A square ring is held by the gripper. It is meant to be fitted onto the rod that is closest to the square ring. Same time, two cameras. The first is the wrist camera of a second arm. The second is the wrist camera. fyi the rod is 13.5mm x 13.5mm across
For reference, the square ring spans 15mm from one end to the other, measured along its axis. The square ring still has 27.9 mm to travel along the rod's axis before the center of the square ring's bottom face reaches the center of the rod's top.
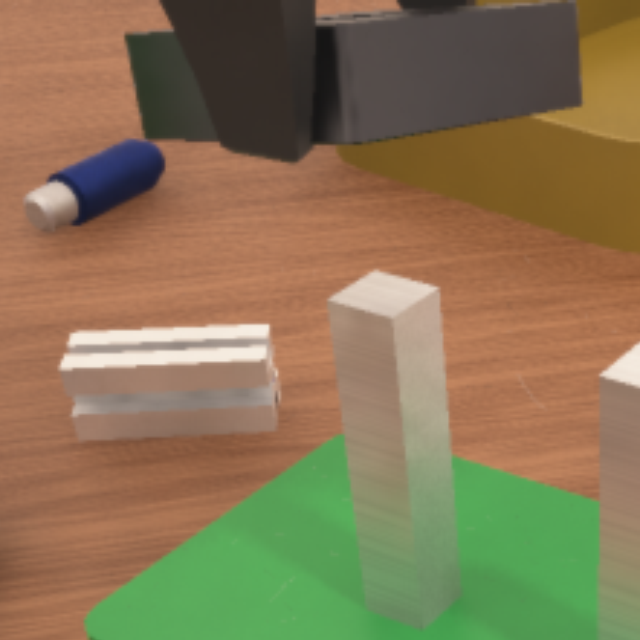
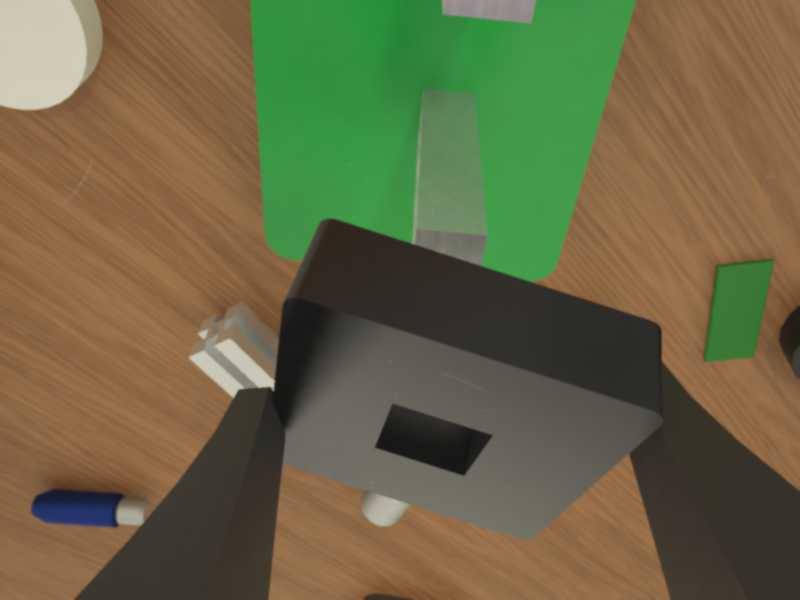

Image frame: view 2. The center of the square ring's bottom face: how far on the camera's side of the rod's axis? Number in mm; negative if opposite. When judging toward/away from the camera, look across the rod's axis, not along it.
0.0
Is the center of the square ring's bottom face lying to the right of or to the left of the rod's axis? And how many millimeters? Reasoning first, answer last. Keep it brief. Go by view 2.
Leading end at [448, 363], rod at [447, 260]
Gap along the axis ≈ 27.9 mm
Pushed straight on, it lands at [447, 260]
Its miss has a component of 0.1 px to the right
Scale that way ≈ 5.11 px/mm
Offset = 0.1 / 5.11 = 0.0 mm
Answer: 0.0 mm
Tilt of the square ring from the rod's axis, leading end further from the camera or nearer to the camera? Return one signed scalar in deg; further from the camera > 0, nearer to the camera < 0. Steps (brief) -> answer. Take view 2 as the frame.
Leading end at [448, 363]
10 mm back along its center line: [436, 415]
If it were straight, that would be at [449, 410]
The difference has a component of 6.3 px further from the camera
At about 4.19 px/mm, that's 6.3 / 4.19 = 1.5 mm
Its rear end leans asin(1.5 / 10) = 9° that way, so its leading end points nearer to the camera
Answer: -9
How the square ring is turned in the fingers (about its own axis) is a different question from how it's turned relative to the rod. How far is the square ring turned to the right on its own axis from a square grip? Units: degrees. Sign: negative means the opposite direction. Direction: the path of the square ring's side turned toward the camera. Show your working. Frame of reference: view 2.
Across its leading end, its midline runs from [304, 317] to [591, 409]
Square in the fingers, that would run from [306, 344] to [605, 384]
So it's rolled about 18° to the right
Answer: 18
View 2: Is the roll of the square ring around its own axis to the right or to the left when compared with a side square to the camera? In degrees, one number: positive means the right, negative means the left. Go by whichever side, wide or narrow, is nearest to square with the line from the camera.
8
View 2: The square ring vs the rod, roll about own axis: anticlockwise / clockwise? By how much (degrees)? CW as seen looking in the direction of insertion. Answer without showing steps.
Clockwise, 8°
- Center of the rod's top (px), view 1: [383, 293]
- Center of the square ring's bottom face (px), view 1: [365, 122]
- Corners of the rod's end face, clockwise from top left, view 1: [326, 299], [374, 270], [439, 287], [392, 318]
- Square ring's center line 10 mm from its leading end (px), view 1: [356, 51]
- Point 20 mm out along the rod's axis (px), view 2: [448, 330]
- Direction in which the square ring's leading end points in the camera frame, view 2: [0.23, -0.75, 0.62]
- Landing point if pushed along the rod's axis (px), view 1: [383, 293]
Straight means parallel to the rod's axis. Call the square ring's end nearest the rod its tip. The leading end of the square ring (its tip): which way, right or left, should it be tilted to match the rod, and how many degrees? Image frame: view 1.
Left, 2°
